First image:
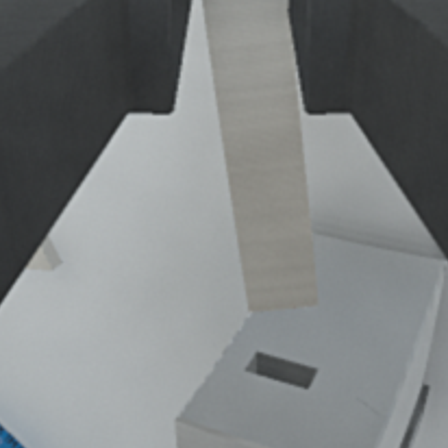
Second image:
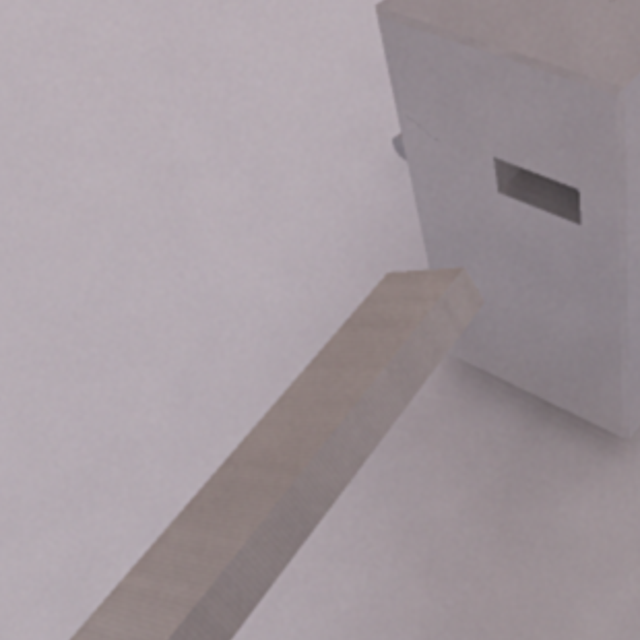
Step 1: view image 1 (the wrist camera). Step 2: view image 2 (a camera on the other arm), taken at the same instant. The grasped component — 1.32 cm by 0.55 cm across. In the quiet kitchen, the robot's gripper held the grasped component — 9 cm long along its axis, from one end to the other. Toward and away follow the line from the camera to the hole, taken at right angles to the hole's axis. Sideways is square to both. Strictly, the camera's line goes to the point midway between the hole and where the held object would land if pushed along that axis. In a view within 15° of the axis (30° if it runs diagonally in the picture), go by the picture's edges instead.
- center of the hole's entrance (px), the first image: (281, 370)
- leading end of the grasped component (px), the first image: (283, 301)
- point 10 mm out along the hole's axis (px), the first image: (283, 339)
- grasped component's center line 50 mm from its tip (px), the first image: (254, 73)
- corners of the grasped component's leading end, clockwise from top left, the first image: (248, 295), (316, 288), (318, 306), (249, 313)
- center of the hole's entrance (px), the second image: (537, 191)
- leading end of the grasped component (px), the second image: (436, 285)
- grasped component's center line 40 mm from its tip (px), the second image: (229, 541)
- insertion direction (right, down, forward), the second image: [0.54, -0.62, 0.57]
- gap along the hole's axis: 22 mm
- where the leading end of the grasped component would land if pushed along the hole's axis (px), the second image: (536, 184)
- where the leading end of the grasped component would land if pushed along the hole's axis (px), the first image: (279, 373)
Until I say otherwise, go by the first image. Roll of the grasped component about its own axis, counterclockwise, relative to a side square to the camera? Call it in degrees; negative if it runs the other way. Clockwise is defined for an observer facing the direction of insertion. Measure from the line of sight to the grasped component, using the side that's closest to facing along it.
-1.9
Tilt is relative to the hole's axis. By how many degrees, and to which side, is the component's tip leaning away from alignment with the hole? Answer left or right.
6.9 degrees, right
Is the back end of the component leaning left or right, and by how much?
Left, 6.9°
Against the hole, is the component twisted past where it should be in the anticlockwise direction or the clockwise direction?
anticlockwise
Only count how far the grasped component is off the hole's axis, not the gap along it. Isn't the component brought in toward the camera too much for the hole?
Yes
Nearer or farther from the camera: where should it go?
farther
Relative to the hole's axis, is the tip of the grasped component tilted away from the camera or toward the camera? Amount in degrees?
toward, 1.2°
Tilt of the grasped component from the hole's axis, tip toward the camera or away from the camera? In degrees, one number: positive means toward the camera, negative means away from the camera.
1.2
